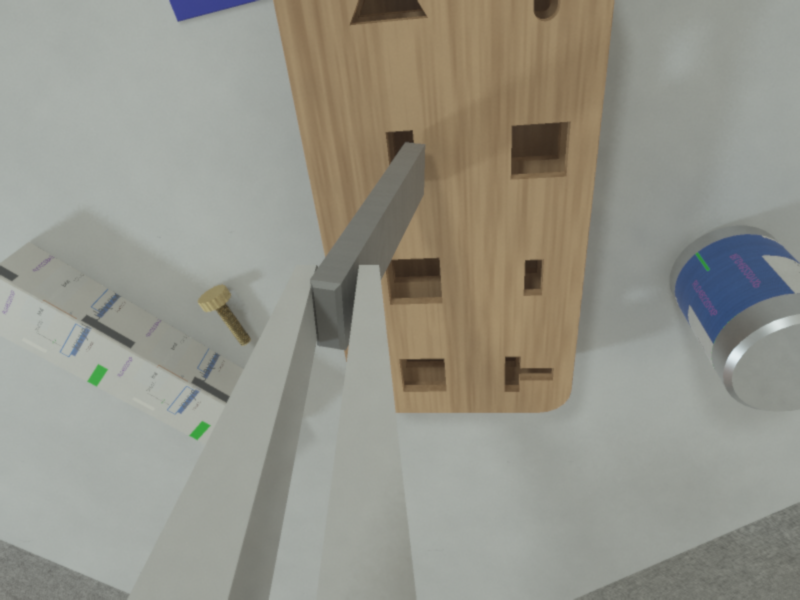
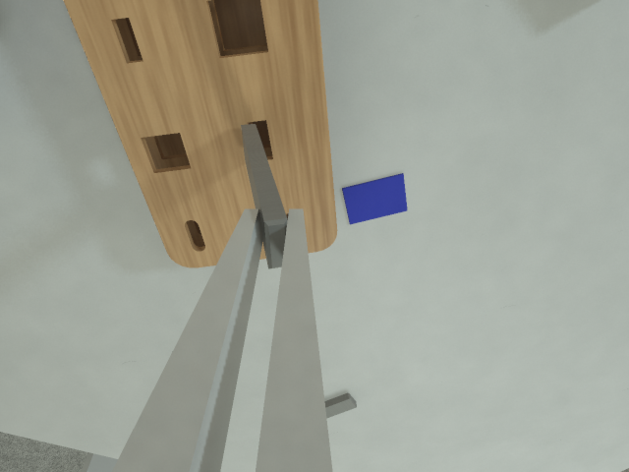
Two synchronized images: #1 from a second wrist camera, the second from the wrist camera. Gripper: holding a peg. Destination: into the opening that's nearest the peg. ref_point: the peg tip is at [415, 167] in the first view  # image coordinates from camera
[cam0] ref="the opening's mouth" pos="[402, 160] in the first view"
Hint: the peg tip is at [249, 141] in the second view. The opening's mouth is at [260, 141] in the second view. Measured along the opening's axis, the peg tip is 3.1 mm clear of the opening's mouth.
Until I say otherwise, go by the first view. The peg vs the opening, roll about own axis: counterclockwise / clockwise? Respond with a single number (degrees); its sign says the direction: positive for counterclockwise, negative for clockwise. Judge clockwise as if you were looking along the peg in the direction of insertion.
-6
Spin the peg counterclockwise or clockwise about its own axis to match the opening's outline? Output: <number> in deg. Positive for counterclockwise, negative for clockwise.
6
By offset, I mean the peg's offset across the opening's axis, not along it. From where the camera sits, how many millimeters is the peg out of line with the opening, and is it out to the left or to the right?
4.8 mm, to the right
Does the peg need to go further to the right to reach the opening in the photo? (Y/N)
N
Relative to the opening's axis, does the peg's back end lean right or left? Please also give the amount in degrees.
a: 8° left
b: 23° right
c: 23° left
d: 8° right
a
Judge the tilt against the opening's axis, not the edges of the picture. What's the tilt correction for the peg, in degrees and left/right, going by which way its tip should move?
8° left
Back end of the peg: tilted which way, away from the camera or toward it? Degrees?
Away from the camera, 2°
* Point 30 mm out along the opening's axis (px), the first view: [392, 198]
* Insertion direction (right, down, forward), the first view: [0.09, -0.57, 0.82]
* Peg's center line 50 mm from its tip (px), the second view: [263, 192]
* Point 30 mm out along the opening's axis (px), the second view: [258, 169]
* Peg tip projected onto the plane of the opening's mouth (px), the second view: [250, 139]
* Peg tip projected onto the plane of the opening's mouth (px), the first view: [416, 164]
